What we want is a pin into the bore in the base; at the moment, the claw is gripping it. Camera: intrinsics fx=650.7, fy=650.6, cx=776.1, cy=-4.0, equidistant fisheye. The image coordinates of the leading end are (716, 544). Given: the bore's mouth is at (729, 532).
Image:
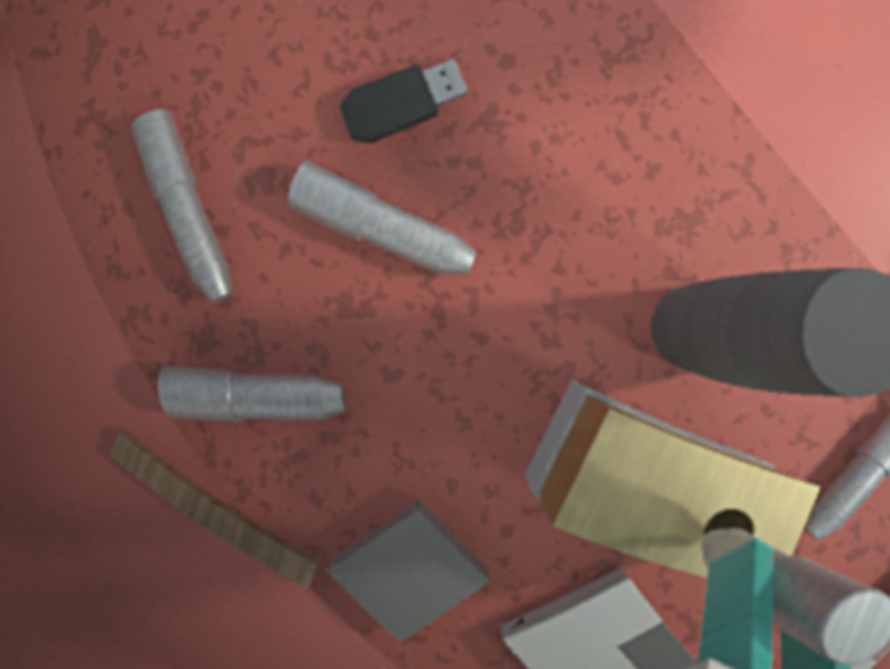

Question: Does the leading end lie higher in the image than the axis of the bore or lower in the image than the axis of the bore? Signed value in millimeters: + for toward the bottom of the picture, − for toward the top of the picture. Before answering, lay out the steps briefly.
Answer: Leading end at (716, 544), bore at (729, 532)
Gap along the axis ≈ 6.3 mm
Pushed straight in, it lands at (706, 537)
Its miss has a component of 3.1 px toward the bottom of the picture
Scale that way ≈ 3.32 px/mm
Offset = 3.1 / 3.32 = 0.9 mm
=> +0.9
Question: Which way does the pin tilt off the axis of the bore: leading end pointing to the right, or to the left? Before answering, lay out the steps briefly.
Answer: Leading end at (716, 544)
50 mm back along its center line: (828, 612)
If it were straight, that would be at (817, 616)
The difference has a component of 11.1 px to the right
At about 4.89 px/mm, that's 11.1 / 4.89 = 2.3 mm
Its tail end leans asin(2.3 / 50) = 3° that way, so its leading end points to the left
=> Left
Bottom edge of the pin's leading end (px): (716, 558)
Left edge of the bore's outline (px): (703, 534)
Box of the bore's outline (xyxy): [703, 508, 754, 555]
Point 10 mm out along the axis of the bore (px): (745, 542)
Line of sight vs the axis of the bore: 29°
